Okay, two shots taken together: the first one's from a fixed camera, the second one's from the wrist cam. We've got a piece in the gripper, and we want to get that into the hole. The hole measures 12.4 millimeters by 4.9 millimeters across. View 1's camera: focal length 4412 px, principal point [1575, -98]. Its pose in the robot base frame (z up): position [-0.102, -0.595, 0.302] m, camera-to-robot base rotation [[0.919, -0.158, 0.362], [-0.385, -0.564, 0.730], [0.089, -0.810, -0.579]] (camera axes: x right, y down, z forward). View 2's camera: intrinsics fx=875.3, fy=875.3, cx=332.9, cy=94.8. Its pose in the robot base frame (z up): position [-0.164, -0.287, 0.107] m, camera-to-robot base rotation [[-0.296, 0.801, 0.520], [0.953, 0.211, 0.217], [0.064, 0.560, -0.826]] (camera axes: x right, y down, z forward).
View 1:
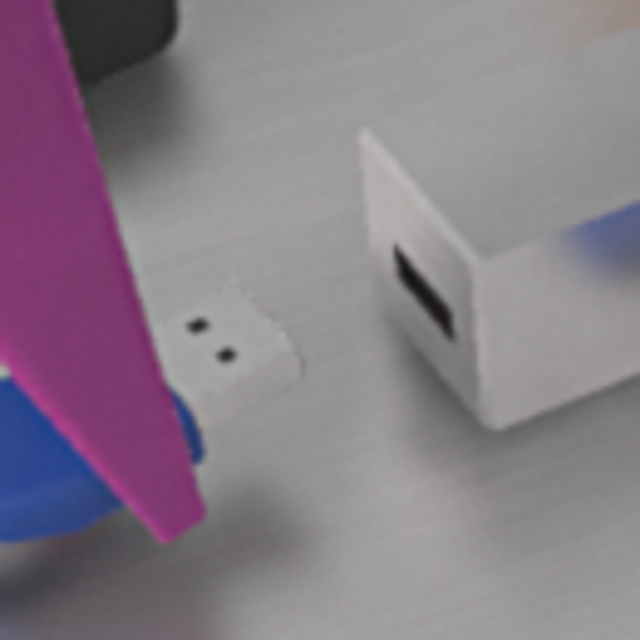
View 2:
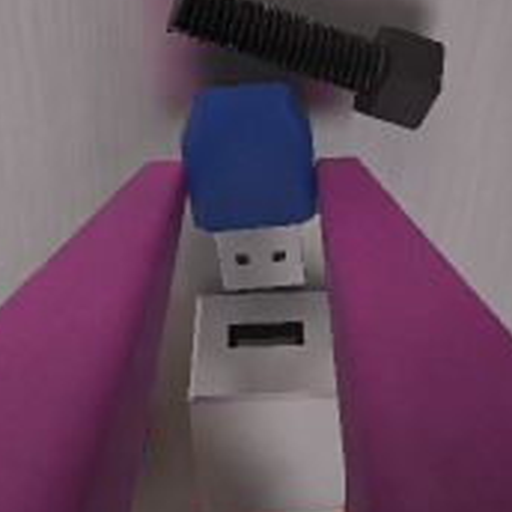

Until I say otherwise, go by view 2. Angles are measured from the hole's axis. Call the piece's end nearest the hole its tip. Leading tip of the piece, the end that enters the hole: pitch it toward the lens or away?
Away
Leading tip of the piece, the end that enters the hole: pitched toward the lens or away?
Toward the lens
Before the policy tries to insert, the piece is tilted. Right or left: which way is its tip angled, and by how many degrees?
Right, 4 degrees
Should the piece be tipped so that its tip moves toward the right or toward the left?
Its tip should move toward the left.
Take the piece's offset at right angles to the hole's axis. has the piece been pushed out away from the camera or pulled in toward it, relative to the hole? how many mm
pulled in toward the camera, 2.9 mm
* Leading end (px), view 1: [270, 328]
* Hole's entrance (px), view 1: [424, 293]
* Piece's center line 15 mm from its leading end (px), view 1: [128, 406]
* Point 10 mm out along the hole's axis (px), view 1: [328, 330]
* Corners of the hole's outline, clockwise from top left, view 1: [393, 240], [452, 309], [455, 347], [396, 277]
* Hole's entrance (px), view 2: [266, 334]
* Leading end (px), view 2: [264, 278]
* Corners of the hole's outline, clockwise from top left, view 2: [228, 324], [303, 321], [304, 344], [227, 347]
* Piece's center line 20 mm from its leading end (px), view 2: [250, 166]
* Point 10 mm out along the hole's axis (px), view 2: [264, 291]
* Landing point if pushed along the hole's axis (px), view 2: [267, 348]
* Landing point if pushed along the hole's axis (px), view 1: [421, 270]
